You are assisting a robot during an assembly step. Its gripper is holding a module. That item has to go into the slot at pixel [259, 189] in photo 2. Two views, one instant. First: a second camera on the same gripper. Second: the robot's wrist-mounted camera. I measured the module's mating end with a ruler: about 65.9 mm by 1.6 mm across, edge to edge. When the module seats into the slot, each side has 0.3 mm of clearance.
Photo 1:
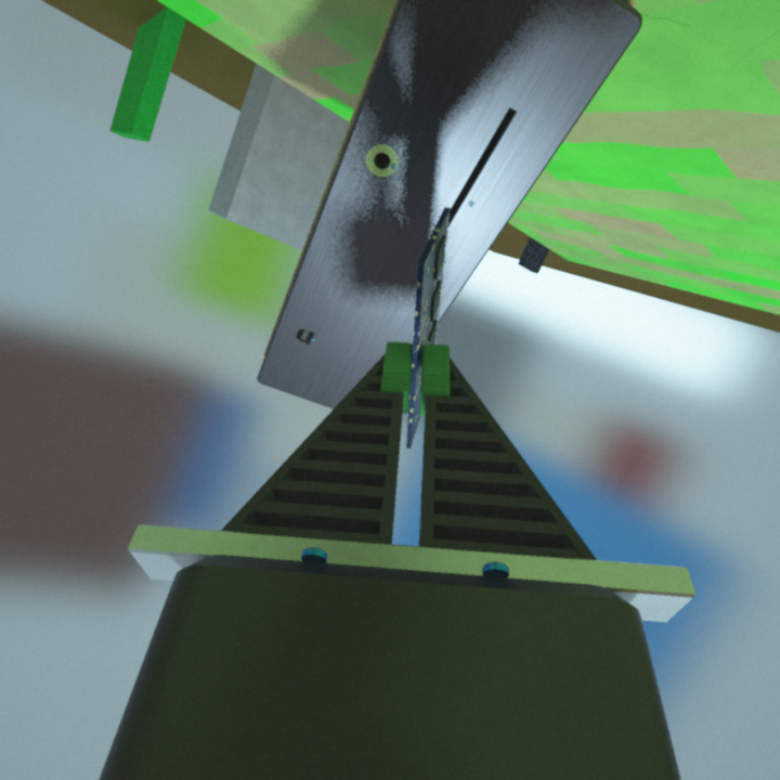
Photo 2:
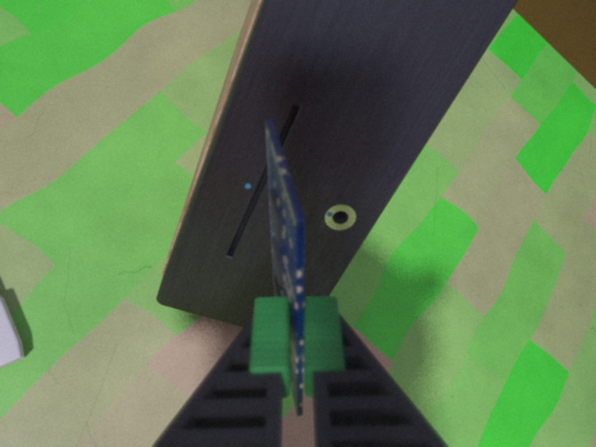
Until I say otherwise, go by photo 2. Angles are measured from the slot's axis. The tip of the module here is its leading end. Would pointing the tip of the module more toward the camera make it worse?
Yes
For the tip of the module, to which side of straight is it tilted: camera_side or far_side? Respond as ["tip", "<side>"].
["tip", "camera_side"]
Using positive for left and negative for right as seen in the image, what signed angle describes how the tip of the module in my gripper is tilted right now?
11°
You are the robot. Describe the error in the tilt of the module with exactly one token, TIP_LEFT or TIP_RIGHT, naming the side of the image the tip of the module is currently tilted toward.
TIP_LEFT
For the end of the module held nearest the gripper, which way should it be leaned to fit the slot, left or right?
left
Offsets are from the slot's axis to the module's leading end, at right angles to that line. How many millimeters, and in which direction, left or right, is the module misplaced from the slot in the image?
4.9 mm, right
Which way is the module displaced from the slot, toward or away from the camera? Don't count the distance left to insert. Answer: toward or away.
toward
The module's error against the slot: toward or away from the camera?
Toward
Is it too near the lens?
Yes
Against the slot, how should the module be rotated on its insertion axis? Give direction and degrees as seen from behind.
Clockwise 24°
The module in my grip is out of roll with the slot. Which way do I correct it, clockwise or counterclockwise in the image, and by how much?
Clockwise, by 24°.
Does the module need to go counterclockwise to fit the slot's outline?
No
